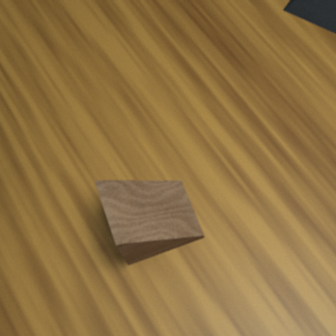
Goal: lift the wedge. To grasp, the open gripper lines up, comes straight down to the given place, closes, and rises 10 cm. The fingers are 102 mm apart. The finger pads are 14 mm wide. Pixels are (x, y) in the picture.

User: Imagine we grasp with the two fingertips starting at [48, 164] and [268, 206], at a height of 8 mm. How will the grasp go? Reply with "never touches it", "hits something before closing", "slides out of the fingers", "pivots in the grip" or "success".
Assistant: slides out of the fingers
